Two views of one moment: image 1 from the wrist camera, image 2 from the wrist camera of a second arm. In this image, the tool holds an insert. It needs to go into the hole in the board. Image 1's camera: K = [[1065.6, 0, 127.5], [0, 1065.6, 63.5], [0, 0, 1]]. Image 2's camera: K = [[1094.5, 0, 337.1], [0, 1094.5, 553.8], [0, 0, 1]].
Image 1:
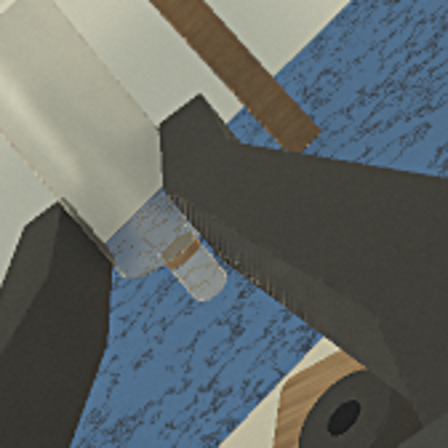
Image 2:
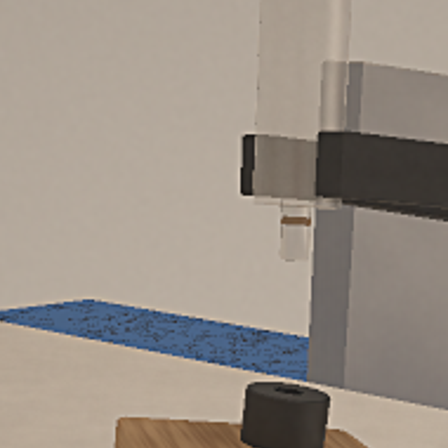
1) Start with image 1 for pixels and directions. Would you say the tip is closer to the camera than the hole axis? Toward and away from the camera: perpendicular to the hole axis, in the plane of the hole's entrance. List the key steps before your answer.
Image 1: tip at (212, 288), hole at (343, 417)
Image 2: tip at (294, 260), hole at (288, 390)
Let g be the gap along the axis, d the offset away from image 1's camera, and s the offset downward in image 1
s ≈ -0.3 mm
In image 1 it looks 22.8 mm out along the axis: 0.85 g + 0.52 d = 22.8
In image 2 it looks 23.9 mm out along the axis: 0.98 g - 0.16 d - 0.11 s = 23.9
Solving: g = 24.9 mm, d = 3.2 mm
=> No
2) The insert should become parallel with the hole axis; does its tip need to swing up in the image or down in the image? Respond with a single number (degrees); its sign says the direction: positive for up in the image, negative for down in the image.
6
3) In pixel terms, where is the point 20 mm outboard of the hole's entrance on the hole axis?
(243, 320)
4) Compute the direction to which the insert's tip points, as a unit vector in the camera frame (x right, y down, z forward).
[0.62, 0.76, 0.17]
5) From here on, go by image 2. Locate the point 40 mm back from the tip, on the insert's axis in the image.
(305, 23)
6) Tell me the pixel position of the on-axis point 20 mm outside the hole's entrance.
(302, 286)
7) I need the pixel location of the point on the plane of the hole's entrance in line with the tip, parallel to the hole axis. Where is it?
(277, 391)
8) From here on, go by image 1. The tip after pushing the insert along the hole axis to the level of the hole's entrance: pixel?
(335, 406)
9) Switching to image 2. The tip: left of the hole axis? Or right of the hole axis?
Left
